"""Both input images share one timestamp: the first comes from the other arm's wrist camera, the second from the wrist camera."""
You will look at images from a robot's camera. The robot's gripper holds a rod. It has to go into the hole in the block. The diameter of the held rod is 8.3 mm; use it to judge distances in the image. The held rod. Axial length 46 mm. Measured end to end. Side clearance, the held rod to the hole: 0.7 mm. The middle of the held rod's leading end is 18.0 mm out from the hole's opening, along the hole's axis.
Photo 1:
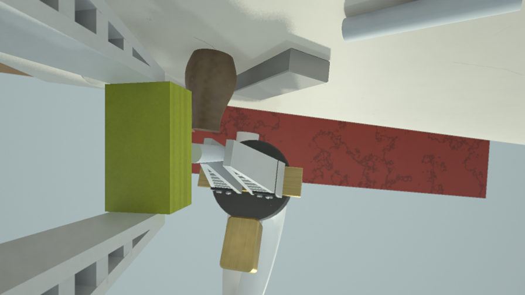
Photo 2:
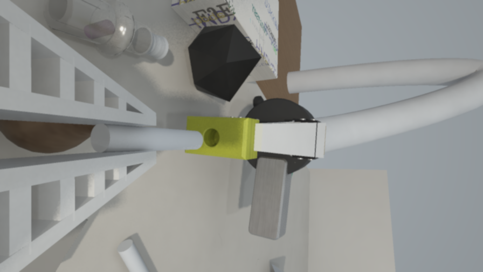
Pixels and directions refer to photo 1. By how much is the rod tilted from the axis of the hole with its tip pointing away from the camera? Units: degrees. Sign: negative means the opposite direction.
-1
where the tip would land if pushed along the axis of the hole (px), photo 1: x=170, y=154
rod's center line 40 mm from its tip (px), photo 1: x=221, y=153
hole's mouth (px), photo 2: x=210, y=137
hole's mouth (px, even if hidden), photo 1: x=167, y=144
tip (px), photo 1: x=192, y=153
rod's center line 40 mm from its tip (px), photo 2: x=119, y=138
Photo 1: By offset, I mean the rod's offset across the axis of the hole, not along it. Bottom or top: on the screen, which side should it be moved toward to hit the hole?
top
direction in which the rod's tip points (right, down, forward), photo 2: [0.42, 0.03, 0.91]
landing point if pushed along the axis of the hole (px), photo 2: x=216, y=140
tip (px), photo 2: x=195, y=140
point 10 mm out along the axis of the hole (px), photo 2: x=199, y=137
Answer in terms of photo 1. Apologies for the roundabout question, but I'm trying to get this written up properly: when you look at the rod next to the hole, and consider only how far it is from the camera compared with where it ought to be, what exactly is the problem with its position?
It's too close to the camera
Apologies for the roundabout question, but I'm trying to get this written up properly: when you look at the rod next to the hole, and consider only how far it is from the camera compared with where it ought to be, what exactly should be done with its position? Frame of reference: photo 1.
Move it farther from the camera
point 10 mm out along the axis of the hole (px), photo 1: x=180, y=144
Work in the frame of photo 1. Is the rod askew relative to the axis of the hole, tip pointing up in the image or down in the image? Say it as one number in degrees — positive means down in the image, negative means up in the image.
-1
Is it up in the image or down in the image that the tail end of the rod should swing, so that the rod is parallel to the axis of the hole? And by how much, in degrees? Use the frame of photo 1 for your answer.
up, 1°
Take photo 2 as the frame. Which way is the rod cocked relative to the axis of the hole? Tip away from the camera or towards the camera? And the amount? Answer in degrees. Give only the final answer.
away, 1°
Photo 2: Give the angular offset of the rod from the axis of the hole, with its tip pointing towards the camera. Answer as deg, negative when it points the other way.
-1
